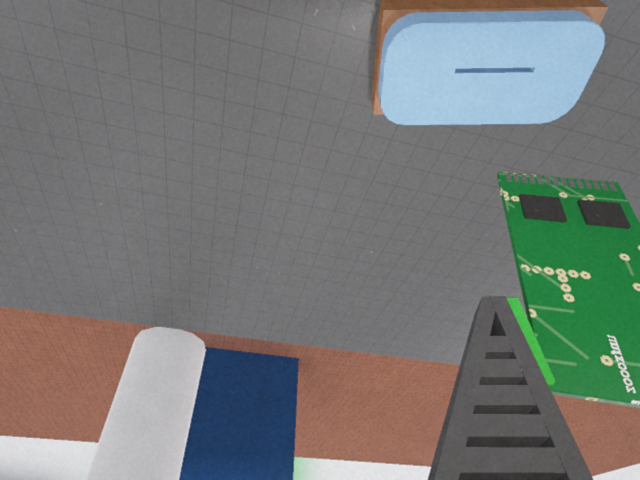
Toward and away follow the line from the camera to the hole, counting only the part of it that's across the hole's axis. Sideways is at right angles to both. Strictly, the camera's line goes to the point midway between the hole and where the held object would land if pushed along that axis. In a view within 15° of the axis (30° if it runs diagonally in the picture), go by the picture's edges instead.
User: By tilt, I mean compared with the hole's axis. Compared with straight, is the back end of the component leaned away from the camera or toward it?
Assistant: Toward the camera
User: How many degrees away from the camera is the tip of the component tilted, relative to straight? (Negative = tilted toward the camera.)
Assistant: 6°
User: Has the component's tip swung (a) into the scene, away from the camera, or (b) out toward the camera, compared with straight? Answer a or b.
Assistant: a
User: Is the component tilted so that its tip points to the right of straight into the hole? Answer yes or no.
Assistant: yes
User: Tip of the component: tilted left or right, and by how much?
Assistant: Right by 7°
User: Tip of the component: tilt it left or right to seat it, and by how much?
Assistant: Left by 7°
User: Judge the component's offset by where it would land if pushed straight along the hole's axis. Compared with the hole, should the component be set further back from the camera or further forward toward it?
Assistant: Further back
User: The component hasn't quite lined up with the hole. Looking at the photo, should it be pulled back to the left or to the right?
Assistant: It should be pulled back to the right.
